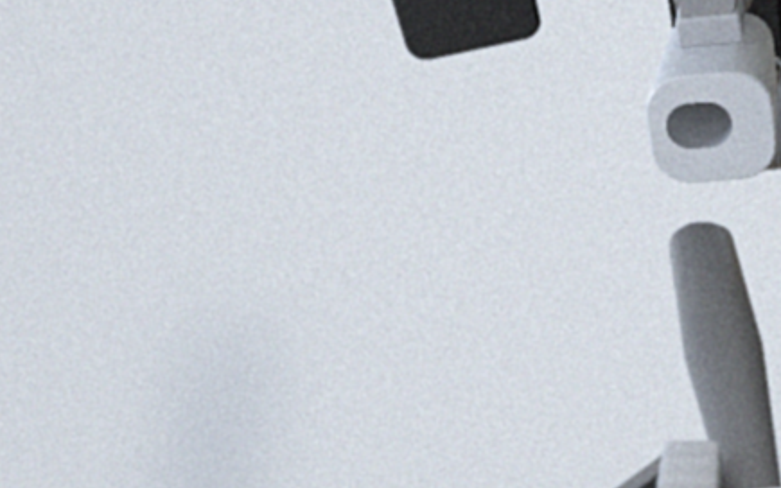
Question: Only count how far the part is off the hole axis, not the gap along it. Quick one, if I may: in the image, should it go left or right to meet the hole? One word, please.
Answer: left

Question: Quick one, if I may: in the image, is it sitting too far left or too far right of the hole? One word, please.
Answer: right

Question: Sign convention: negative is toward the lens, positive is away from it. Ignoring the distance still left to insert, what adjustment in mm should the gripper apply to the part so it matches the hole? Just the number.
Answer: -8

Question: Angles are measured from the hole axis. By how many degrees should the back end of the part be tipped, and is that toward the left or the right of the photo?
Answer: 9.4°, toward the left.

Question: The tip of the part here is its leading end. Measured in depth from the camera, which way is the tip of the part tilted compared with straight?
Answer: Away from the camera

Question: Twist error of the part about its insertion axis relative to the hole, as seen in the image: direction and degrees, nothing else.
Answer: clockwise 5.4°
